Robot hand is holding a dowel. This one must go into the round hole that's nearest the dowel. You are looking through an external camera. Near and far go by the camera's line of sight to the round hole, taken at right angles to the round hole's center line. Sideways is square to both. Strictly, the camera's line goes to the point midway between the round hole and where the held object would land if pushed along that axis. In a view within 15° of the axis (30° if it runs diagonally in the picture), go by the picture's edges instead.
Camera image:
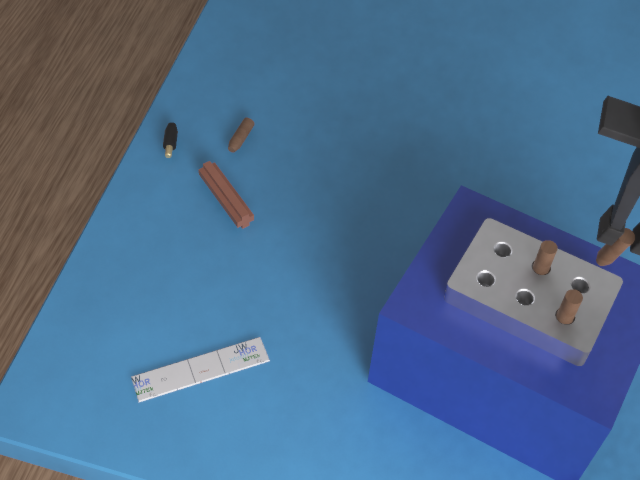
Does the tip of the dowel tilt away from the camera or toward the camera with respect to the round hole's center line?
away
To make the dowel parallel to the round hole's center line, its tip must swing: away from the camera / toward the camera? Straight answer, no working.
toward
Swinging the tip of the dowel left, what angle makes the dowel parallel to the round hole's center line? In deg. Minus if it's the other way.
-11
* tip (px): [601, 261]
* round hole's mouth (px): [580, 285]
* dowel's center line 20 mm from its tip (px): [615, 246]
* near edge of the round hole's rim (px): [577, 291]
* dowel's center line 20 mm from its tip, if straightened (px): [610, 241]
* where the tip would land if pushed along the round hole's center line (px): [588, 287]
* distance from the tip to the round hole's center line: 5.0 mm
